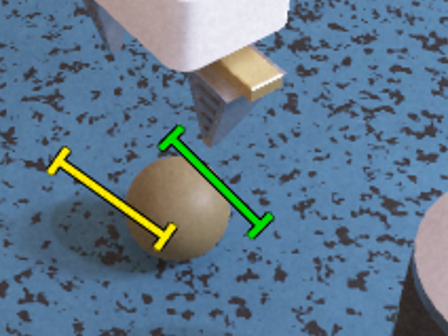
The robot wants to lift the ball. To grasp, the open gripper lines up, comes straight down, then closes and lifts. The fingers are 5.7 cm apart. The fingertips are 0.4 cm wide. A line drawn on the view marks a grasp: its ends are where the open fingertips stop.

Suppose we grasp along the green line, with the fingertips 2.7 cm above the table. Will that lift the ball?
No
